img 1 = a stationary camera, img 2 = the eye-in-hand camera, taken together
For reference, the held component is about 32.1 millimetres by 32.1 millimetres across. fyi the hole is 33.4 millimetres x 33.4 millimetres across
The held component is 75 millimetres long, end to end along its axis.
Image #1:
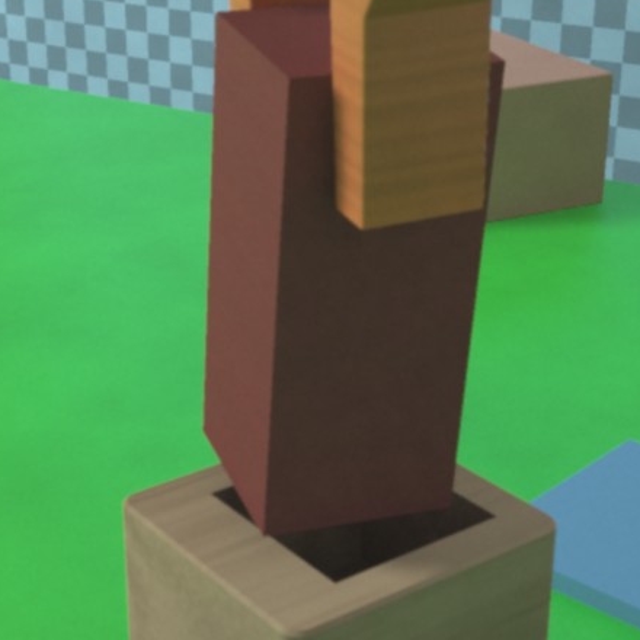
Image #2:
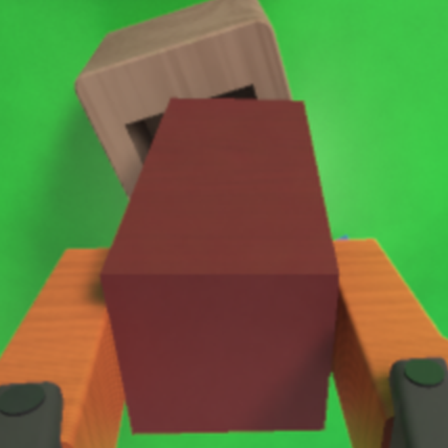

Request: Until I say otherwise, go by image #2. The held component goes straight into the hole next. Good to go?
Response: Not yet. Swing the held component's rear end 5 deg to the right, pivoting on its tip. Turn it 17 deg anticlockwise, as seen from its rear end. Shift the held component 7 mm to the left and 2 mm further from the camera. Then guide it straight in.
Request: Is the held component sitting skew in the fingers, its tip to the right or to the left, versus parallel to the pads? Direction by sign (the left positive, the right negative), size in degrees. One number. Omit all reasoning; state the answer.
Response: -4
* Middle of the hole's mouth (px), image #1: (350, 504)
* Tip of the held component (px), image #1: (321, 467)
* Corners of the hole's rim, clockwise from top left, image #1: (209, 493), (363, 438), (497, 516), (335, 583)
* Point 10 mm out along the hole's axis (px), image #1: (351, 451)
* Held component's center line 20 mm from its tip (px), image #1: (329, 363)
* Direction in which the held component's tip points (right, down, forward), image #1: [-0.01, 0.89, 0.46]
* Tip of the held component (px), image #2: (239, 161)
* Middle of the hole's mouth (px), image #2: (211, 165)
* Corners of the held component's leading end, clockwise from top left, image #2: (170, 97), (304, 100), (299, 216), (181, 216)
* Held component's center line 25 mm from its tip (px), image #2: (236, 207)
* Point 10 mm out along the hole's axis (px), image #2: (212, 180)
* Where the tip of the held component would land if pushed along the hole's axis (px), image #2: (238, 156)
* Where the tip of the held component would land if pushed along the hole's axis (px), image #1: (321, 486)
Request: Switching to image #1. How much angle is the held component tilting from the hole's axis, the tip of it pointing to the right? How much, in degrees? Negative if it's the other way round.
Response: -3
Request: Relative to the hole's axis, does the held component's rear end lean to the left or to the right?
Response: Right
